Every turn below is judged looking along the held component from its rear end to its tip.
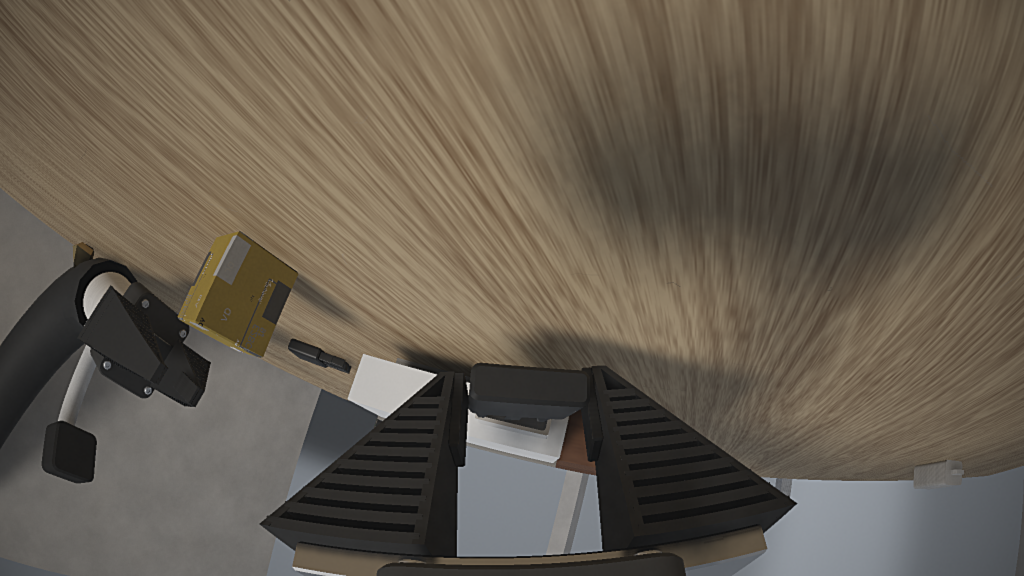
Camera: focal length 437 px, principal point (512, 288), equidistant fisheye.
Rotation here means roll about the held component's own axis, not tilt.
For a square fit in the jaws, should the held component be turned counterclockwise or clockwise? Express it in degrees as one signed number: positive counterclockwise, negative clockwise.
5

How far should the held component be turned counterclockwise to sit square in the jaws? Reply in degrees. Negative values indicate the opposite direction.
5
